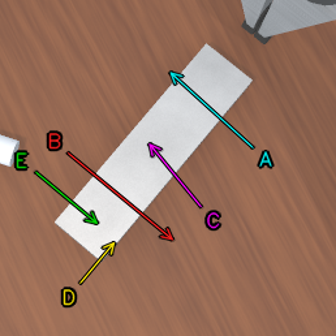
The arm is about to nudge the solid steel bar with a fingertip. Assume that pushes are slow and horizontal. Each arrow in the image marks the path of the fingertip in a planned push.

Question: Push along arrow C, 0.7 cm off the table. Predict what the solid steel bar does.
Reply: It slides along with almost no turn.
